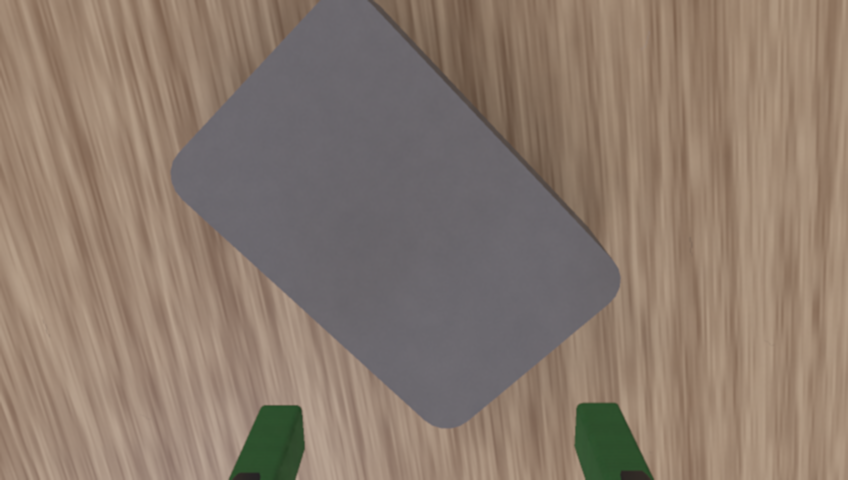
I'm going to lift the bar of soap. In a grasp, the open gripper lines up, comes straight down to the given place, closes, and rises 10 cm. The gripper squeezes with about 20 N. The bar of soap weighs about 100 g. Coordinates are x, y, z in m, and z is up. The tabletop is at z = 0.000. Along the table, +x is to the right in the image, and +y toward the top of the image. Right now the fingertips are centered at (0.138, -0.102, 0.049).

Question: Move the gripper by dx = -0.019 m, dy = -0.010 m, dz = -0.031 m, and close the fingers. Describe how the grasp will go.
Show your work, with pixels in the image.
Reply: Open fingertips: (251, 392) and (468, 391)
Their height above the table: 0.018 m
Way in: a finger hits the bar of soap at (473, 389).
Answer: A finger hits the bar of soap on the way in.

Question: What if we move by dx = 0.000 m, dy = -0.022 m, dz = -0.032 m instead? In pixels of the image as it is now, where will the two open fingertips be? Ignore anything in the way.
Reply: (330, 432) and (544, 431)

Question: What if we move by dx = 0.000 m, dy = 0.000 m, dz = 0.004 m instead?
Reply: (300, 438) and (578, 436)
